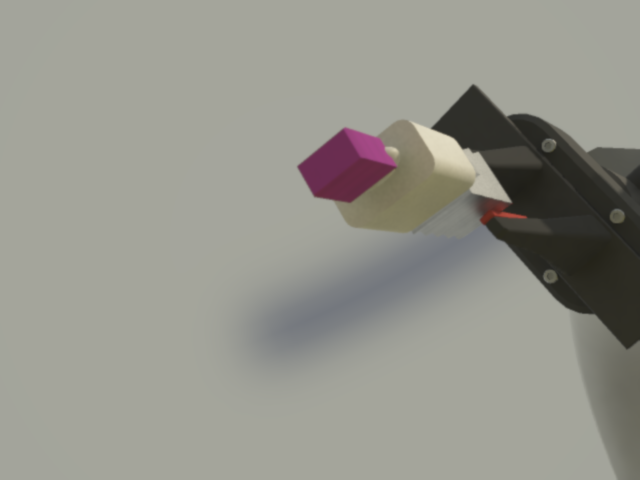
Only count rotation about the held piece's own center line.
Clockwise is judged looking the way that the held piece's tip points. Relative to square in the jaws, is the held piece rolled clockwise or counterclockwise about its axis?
counterclockwise
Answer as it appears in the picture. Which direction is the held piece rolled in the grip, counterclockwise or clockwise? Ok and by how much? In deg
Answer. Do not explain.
clockwise, 9°
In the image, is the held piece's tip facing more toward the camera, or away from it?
toward
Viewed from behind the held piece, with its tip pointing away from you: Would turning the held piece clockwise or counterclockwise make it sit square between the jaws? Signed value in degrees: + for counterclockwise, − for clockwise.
-9
